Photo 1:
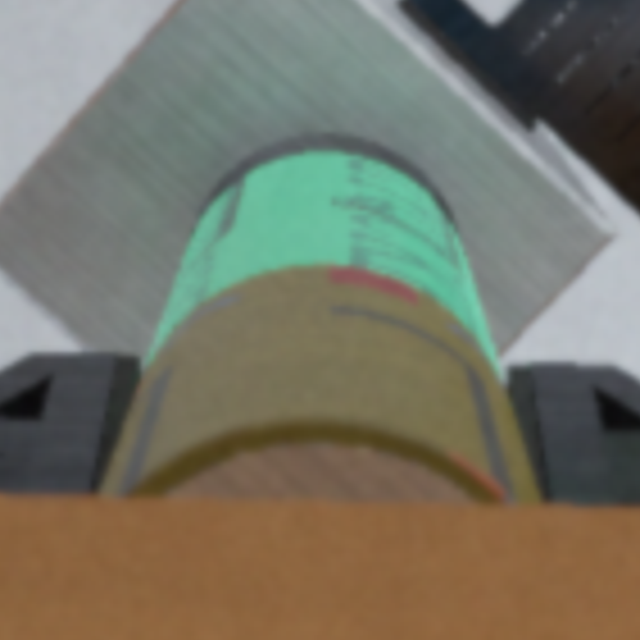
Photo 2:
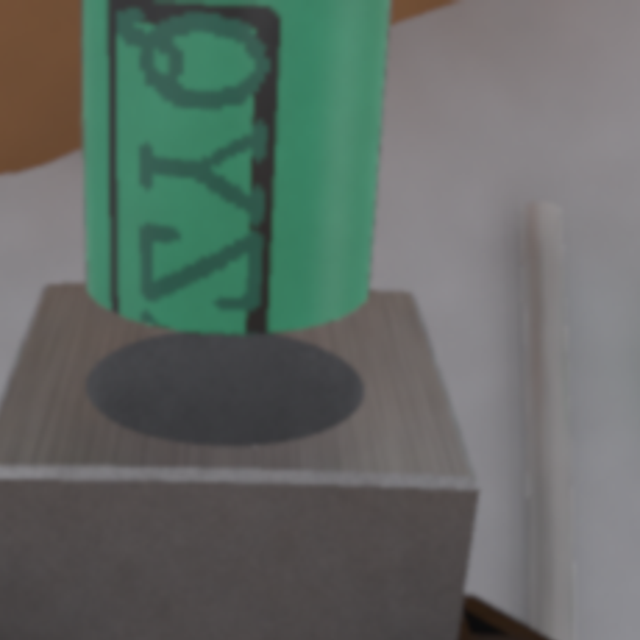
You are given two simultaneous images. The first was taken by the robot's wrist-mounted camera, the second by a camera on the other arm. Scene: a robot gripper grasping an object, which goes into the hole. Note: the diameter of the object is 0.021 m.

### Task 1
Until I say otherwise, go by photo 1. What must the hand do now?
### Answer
It's lined up and straight, so push it straight in.
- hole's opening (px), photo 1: (325, 273)
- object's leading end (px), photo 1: (324, 296)
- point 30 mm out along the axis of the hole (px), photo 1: (323, 371)
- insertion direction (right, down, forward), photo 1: [-0.03, -0.29, 0.96]
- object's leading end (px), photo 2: (227, 284)
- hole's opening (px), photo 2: (225, 382)
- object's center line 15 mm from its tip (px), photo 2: (233, 87)
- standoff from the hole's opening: 8.1 mm
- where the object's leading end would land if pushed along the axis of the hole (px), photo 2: (225, 382)
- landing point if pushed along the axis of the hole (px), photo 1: (325, 273)
